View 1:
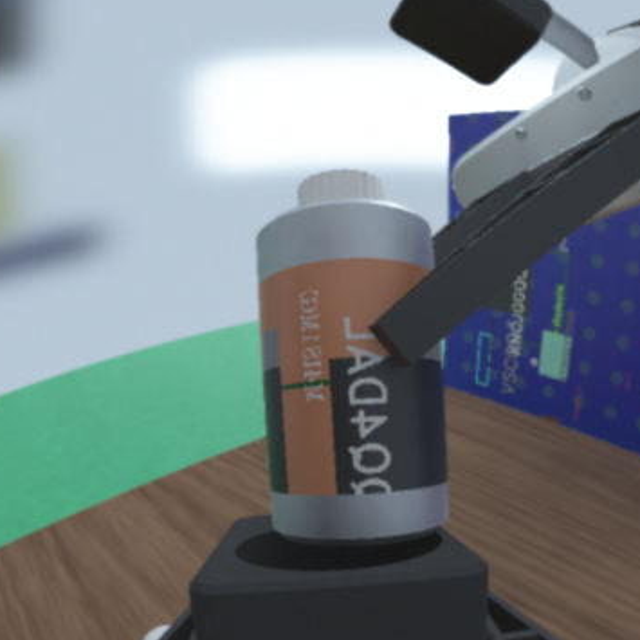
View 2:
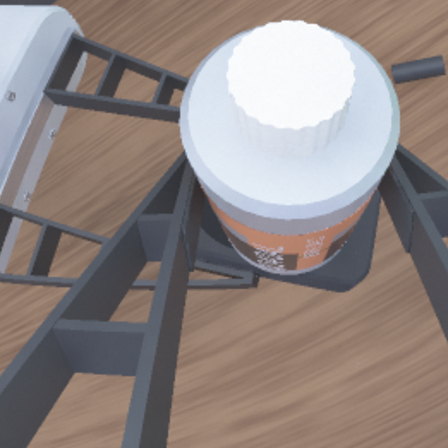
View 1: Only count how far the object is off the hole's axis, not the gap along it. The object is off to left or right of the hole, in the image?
Right
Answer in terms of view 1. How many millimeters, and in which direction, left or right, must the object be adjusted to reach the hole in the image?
5.3 mm, left
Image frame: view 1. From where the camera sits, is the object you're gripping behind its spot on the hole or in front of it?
Behind
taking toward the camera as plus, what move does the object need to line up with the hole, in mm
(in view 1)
+12.8 mm
